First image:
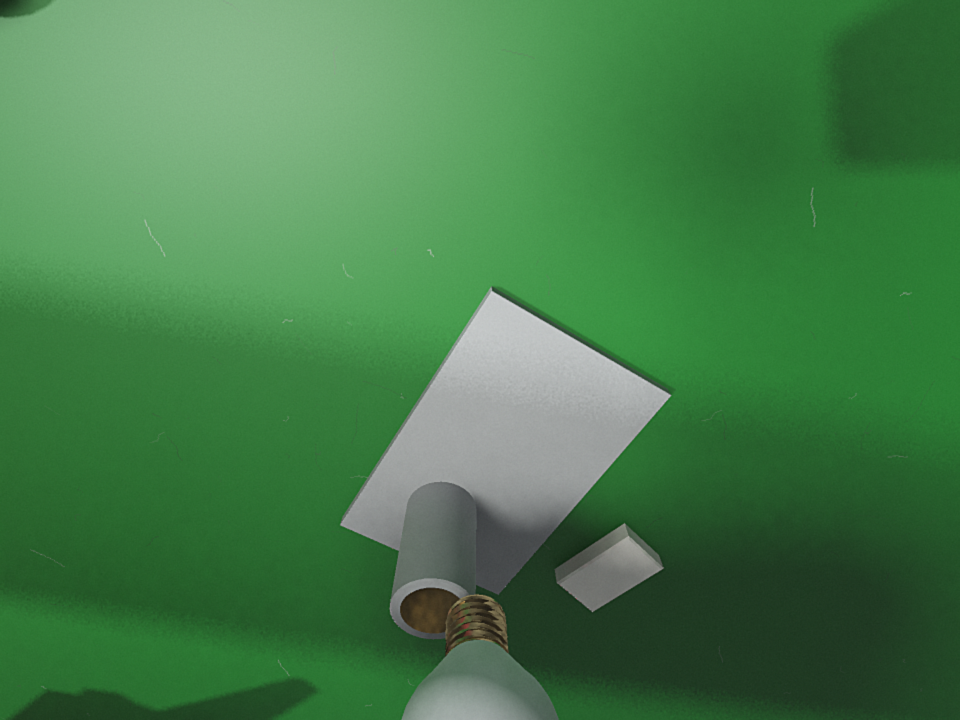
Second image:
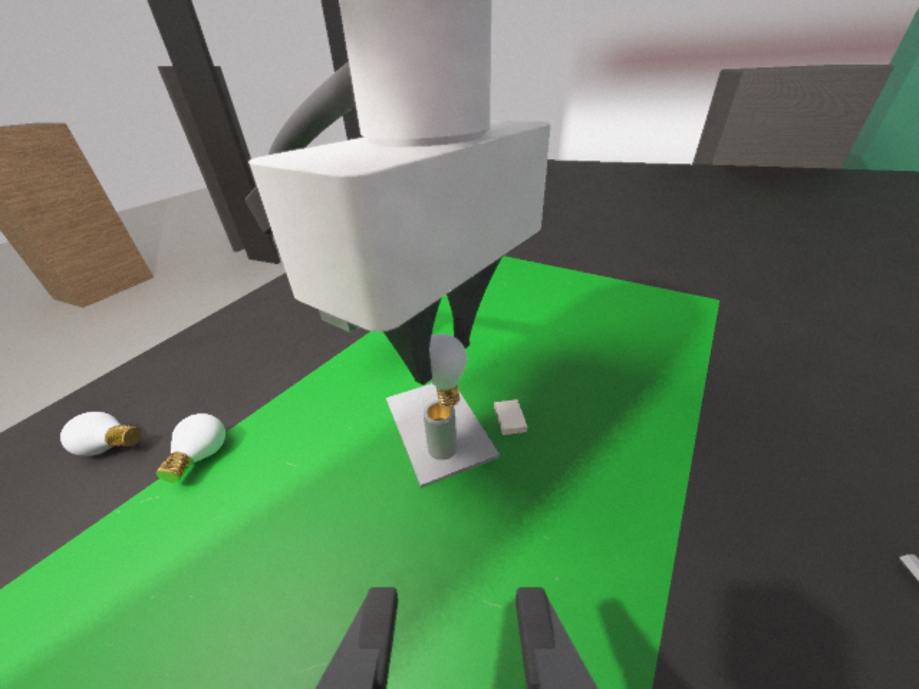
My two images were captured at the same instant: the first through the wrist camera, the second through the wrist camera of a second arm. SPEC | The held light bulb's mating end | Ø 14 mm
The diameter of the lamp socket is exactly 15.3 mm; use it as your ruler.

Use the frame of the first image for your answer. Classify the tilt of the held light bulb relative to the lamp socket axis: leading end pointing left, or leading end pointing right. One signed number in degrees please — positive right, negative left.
-1.3

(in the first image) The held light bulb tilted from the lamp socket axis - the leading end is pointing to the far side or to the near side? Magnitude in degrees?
8.2° to the far side

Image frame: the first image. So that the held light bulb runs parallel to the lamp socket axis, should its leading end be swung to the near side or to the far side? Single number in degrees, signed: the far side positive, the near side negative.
-8.2

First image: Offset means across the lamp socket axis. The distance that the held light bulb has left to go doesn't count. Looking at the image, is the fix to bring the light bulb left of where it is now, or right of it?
The fix is to bring it left.

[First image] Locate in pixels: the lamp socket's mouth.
(432, 611)

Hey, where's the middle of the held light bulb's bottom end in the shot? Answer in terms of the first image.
(475, 617)

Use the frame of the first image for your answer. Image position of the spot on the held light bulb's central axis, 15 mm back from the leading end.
(477, 670)

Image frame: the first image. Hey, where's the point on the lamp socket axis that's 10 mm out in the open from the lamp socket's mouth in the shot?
(429, 649)

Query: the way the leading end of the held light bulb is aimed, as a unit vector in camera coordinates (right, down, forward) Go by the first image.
[-0.03, -0.31, 0.95]

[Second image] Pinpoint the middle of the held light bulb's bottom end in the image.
(449, 400)

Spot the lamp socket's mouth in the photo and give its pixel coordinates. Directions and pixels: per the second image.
(439, 411)

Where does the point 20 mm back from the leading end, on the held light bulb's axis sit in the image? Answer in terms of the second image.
(444, 375)

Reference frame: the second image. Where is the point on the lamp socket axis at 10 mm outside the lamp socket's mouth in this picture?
(437, 399)

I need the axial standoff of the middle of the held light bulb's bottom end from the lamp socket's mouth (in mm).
1

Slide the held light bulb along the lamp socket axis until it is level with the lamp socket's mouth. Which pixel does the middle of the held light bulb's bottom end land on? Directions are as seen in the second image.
(449, 402)

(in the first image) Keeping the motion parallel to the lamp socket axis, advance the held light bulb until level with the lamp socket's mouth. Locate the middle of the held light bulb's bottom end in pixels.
(475, 613)
